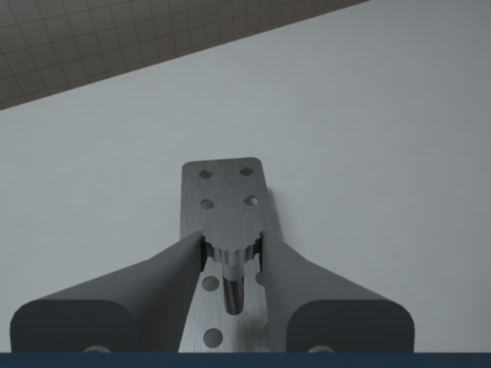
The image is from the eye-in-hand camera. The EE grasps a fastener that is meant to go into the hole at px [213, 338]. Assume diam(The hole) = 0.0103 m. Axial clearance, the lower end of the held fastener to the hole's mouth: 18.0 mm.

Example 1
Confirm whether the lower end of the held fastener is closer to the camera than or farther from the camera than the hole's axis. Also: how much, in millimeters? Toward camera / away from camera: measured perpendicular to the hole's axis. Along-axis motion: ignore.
6 mm farther

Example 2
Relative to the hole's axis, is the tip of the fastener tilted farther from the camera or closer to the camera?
closer

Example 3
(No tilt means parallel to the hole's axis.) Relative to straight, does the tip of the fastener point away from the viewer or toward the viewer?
toward

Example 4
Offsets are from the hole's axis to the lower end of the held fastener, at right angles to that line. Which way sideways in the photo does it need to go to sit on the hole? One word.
left

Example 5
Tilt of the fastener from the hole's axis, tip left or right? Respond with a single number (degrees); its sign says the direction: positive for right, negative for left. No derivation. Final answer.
-1

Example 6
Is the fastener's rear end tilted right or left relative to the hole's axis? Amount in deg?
1 degree right
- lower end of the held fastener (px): (234, 307)
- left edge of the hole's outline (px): (203, 339)
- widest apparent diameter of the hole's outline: 21 px
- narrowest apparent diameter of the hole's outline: 19 px
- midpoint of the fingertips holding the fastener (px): (233, 244)
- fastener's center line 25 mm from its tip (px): (233, 276)
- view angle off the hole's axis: 22 degrees
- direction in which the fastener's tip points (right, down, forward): [0.00, 0.78, 0.63]
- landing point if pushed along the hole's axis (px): (234, 322)
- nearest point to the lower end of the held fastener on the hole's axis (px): (210, 323)
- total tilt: 5 degrees
